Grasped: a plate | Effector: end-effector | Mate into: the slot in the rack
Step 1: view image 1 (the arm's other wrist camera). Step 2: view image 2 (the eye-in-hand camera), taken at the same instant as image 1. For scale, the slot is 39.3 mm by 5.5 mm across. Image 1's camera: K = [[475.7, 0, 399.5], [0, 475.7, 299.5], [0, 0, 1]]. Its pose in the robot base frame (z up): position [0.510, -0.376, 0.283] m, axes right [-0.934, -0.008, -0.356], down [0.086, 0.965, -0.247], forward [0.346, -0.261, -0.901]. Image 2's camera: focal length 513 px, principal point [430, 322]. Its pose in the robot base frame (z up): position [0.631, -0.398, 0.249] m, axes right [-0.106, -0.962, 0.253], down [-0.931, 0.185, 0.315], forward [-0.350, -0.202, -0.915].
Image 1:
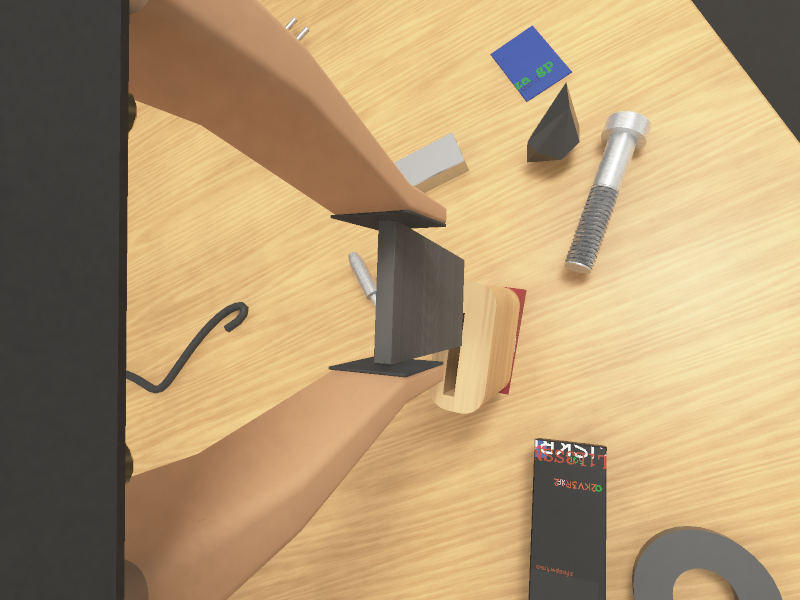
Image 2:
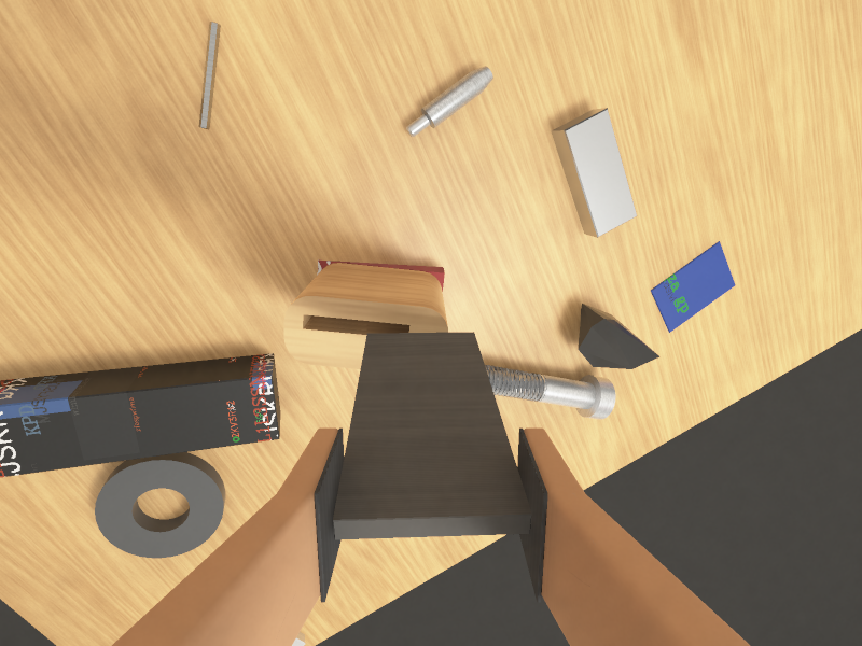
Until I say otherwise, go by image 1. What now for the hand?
Tilt the plate's tail end 4 deg to the far side, pivoting on its leading end. Roll it 6 deg clockwise, as seen from its tail end. Move the plate 23.0 mm toward the bottom of the picture and 7.3 mm to the far side. Then guide it straight in.
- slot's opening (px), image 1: [453, 354]
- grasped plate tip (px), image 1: [457, 302]
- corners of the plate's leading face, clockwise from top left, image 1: [453, 260], [464, 260], [462, 345], [451, 345]
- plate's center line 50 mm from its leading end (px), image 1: [427, 298]
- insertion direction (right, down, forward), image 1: [0.40, 0.01, 0.92]
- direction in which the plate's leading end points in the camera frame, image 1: [0.33, 0.04, 0.94]
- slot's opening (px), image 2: [356, 327]
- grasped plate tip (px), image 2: [420, 338]
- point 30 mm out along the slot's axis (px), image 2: [344, 356]
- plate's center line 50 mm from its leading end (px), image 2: [425, 411]
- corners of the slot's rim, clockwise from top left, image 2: [303, 314], [409, 325], [408, 339], [302, 328]
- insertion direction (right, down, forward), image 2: [-0.02, -0.30, 0.95]
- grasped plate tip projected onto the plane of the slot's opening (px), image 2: [420, 334]
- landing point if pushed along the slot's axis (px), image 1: [461, 302]
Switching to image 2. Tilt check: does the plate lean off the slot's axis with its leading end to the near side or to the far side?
near side
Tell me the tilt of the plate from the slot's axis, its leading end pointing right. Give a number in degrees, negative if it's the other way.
-2
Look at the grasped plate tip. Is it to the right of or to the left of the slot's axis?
right
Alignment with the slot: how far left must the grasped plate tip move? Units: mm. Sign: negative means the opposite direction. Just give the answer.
24.0
